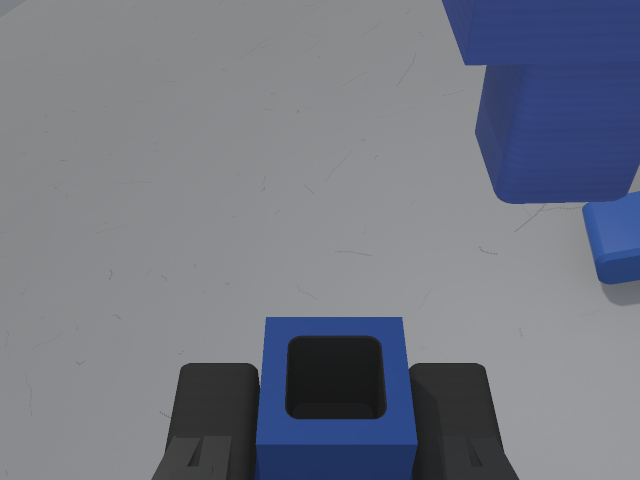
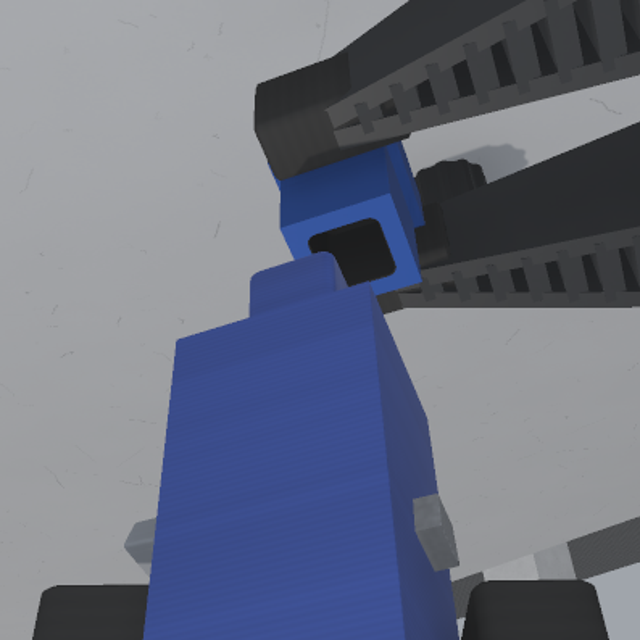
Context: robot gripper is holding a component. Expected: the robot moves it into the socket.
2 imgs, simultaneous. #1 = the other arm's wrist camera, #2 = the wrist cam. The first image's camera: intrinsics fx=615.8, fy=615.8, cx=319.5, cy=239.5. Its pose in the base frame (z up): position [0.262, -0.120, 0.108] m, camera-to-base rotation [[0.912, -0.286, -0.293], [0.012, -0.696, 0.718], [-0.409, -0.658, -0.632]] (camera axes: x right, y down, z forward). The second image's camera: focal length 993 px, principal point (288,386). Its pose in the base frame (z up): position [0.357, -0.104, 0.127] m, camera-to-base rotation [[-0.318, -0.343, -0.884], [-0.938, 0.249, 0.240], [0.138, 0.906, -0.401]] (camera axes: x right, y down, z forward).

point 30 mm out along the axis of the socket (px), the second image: (363,411)
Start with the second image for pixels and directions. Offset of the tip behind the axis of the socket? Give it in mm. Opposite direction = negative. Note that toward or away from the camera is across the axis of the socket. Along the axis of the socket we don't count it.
-14.3
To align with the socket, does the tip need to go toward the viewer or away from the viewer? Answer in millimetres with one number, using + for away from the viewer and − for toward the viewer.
14.3
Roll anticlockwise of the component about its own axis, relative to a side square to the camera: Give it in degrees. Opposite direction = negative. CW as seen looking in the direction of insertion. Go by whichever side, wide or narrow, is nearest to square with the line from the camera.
20
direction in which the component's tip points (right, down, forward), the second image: [-0.01, -0.70, 0.71]
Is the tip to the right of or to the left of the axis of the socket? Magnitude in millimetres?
left, 6.0 mm
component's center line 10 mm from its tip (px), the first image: (580,39)
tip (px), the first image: (545,164)
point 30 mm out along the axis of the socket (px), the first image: (342,131)
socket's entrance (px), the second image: (352,255)
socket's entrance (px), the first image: (335,375)
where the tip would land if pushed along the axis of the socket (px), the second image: (302,165)
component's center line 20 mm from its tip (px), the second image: (308,429)
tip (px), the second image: (304,292)
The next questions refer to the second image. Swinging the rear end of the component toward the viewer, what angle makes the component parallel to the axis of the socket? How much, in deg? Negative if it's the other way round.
1
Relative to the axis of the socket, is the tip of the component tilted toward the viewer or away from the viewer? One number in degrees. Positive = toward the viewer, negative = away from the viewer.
1
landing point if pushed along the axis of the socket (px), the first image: (482,363)
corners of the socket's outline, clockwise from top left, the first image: (289,336), (379,336), (386,418), (286,418)
